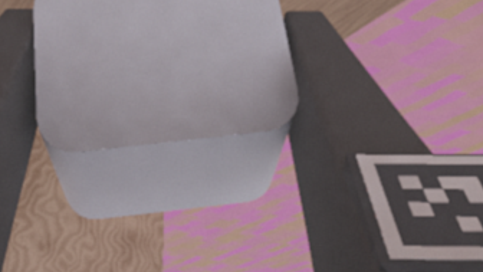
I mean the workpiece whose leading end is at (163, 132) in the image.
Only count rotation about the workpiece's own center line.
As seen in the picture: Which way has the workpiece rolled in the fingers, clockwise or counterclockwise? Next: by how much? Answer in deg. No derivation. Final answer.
counterclockwise, 7°
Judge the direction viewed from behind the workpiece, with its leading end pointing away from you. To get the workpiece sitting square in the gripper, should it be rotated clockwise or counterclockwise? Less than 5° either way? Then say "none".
clockwise
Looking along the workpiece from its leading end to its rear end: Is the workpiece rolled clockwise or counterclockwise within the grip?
clockwise
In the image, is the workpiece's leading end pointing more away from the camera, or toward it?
away
